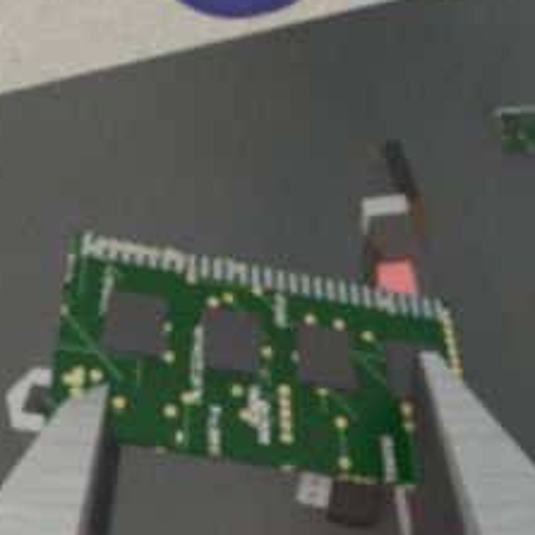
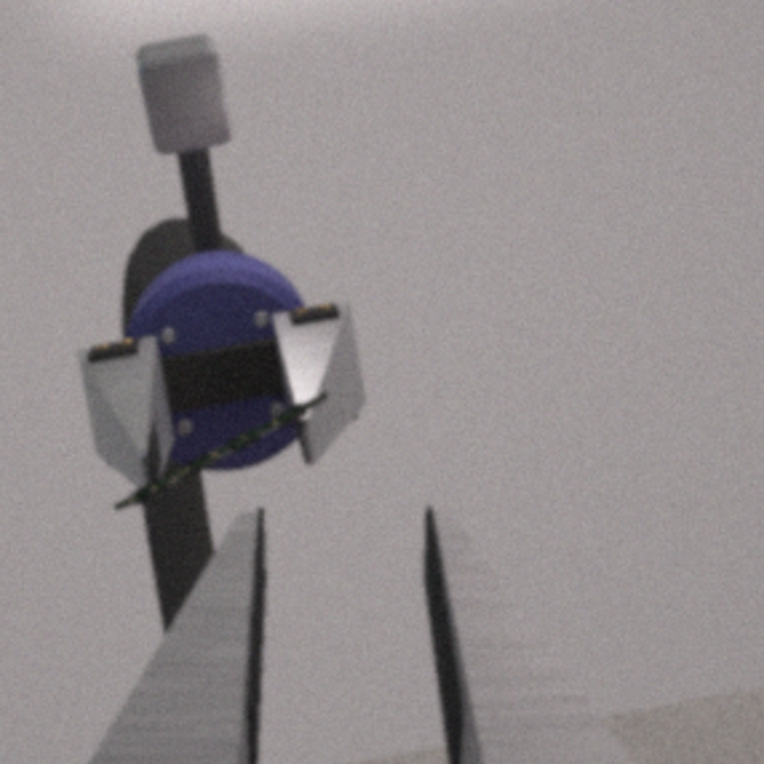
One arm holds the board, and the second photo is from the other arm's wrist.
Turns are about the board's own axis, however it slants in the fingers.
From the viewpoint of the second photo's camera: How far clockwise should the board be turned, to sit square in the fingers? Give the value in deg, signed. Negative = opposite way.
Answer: 17
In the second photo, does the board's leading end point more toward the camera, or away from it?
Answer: Toward
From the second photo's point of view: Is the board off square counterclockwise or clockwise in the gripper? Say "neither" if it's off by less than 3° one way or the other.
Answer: Counterclockwise
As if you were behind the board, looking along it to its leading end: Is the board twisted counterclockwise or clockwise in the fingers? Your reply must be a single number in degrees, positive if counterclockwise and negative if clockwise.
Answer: -17
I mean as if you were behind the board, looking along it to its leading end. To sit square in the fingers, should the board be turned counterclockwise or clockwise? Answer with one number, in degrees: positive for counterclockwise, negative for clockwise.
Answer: 17
